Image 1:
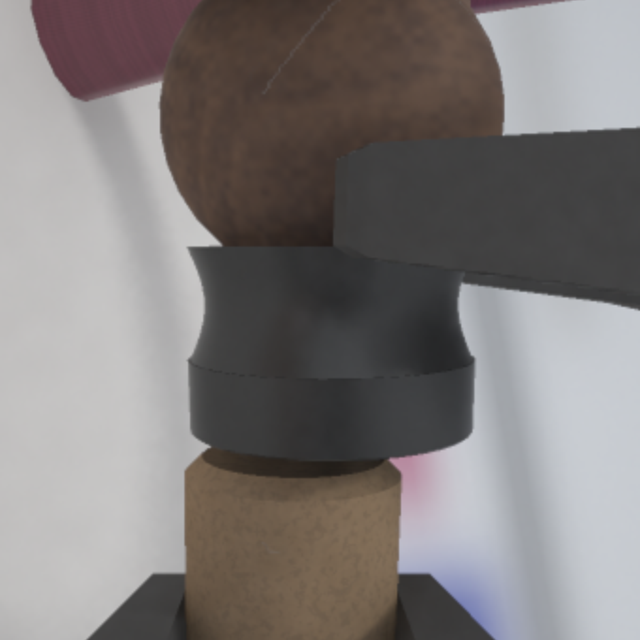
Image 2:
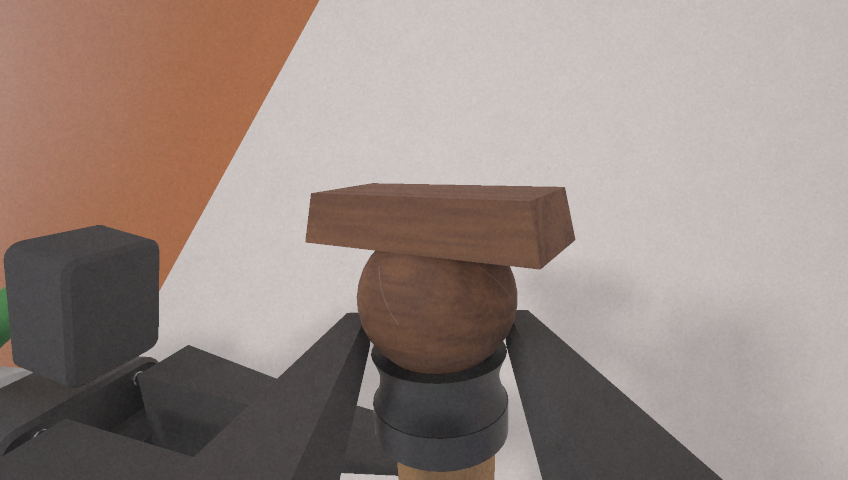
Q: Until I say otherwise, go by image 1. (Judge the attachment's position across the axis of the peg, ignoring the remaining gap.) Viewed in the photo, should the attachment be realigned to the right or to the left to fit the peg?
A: Left

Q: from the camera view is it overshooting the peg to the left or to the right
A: to the right

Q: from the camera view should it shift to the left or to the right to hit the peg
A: to the left
